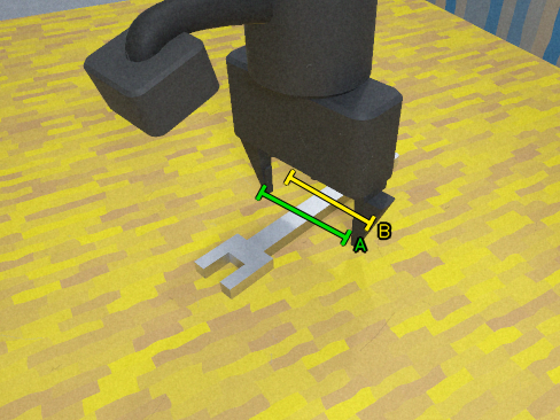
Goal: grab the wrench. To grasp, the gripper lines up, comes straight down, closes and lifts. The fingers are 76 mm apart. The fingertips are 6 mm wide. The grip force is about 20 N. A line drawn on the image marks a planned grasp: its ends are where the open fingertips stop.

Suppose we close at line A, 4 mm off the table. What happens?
It's held firmly, and lifts cleanly.
